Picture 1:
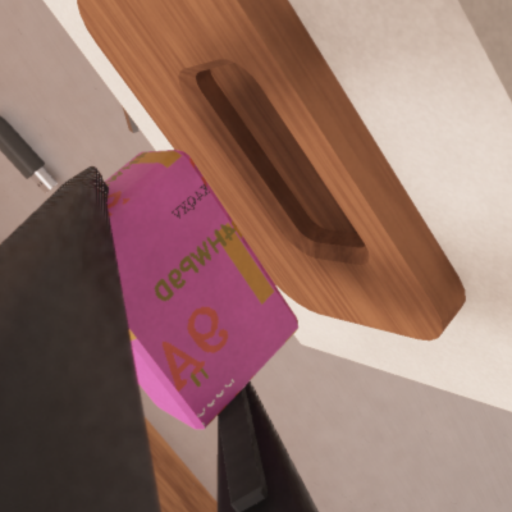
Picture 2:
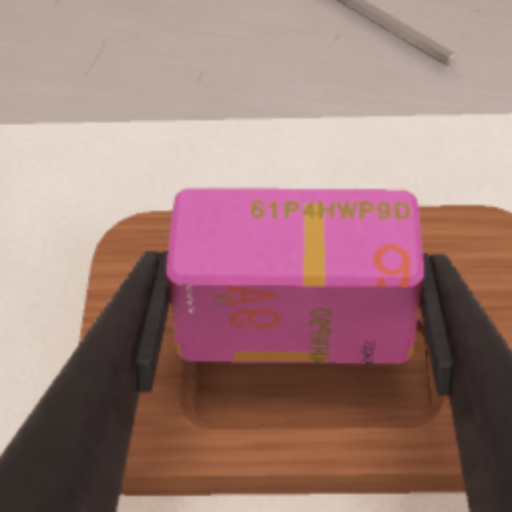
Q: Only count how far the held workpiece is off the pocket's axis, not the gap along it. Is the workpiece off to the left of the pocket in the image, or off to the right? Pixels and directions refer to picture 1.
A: It's off to the right.
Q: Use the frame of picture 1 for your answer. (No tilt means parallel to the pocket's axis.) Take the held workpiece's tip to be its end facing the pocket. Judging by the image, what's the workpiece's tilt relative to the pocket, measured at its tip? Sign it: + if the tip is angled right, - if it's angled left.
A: 2°
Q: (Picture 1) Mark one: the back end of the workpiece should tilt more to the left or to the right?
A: right
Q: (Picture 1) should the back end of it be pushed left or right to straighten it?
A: right
